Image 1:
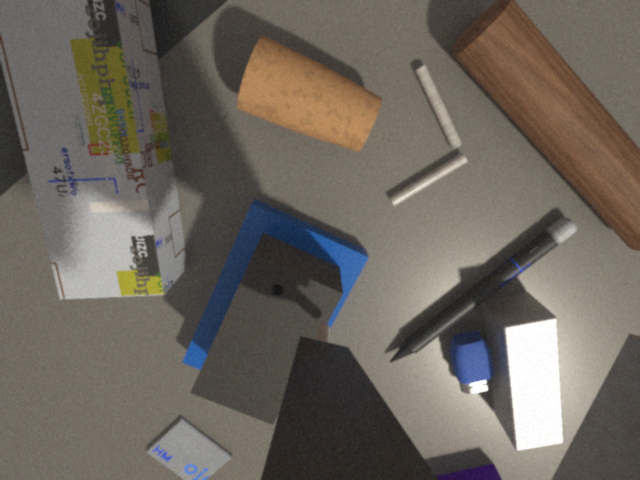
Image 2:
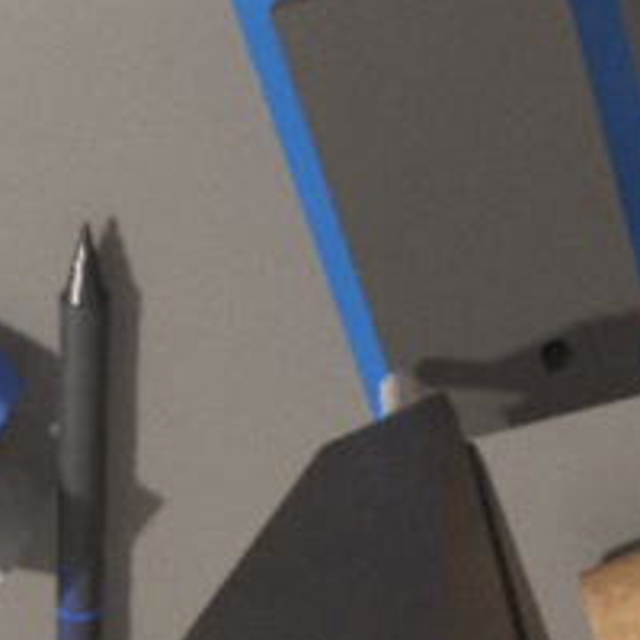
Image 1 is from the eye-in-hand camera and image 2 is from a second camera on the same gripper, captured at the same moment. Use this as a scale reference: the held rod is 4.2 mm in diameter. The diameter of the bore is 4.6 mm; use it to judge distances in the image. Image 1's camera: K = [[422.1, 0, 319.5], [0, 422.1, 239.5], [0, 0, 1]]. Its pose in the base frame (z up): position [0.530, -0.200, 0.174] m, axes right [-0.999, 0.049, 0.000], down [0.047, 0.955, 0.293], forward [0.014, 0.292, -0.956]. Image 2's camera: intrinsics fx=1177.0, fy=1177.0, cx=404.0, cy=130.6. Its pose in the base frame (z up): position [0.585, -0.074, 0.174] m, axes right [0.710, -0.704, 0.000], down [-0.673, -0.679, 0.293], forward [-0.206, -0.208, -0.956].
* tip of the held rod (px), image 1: x=323, y=328
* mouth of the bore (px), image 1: x=277, y=290
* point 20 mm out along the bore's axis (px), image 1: x=270, y=316
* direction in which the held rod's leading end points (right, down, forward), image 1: [0.06, -0.30, 0.95]
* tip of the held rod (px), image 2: x=397, y=388
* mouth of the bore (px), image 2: x=556, y=355
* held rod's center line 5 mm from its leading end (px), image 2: x=399, y=406
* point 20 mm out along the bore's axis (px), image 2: x=577, y=438
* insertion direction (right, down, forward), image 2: [0.00, -0.29, 0.96]
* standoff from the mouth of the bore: 5.1 mm
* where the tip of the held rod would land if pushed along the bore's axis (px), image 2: x=397, y=368
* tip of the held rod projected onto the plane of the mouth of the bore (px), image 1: x=323, y=321
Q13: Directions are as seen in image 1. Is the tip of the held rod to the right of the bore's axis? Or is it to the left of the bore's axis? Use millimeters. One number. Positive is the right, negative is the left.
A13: 17.7
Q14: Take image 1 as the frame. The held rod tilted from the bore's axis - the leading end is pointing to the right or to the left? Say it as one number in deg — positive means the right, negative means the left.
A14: 3.6
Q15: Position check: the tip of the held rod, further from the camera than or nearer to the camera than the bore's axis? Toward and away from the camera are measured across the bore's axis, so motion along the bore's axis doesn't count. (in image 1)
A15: further
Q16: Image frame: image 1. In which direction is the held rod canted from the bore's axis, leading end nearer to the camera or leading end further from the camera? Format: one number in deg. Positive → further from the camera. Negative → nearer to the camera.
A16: -1.0
